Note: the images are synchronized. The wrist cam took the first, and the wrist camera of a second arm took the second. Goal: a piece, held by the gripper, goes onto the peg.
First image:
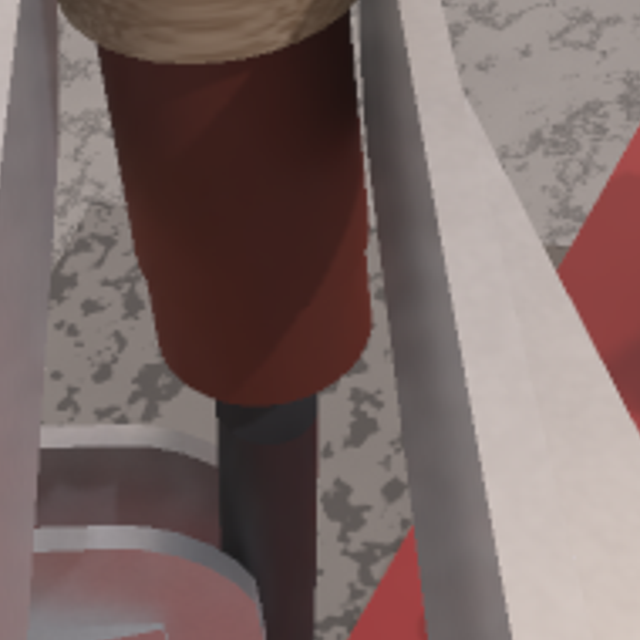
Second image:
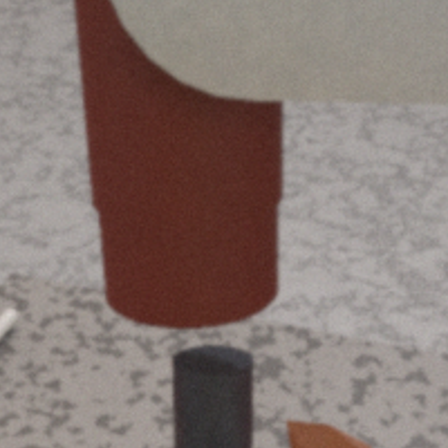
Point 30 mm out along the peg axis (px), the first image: [264, 118]
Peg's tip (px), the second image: [212, 359]
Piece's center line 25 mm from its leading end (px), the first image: [229, 76]
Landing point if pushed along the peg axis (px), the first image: [264, 384]
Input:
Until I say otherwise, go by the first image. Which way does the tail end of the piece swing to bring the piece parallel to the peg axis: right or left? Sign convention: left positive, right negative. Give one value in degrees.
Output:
-5
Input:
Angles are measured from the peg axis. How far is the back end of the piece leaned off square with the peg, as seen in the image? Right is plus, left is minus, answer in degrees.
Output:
-5°
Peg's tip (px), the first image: [267, 403]
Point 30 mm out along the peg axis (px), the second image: [209, 40]
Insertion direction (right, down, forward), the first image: [0.04, 0.82, 0.56]
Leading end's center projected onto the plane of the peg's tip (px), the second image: [193, 360]
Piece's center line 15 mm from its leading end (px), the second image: [184, 139]
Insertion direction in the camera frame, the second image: [0.01, 0.88, 0.48]
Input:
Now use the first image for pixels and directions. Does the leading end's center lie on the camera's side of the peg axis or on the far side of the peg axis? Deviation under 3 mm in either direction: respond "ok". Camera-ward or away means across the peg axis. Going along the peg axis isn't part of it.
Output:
ok
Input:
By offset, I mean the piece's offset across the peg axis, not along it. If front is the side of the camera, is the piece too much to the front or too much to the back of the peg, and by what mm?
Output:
Too much to the back, 2.0 mm.
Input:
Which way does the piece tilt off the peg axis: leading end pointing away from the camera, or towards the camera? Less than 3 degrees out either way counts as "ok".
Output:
ok
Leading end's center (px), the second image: [191, 293]
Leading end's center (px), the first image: [264, 325]
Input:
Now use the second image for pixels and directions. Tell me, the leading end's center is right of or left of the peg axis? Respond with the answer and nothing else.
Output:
Left
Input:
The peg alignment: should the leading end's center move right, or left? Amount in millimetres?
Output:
Right, 2.0 mm
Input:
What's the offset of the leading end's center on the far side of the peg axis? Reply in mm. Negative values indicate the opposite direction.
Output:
-0.2
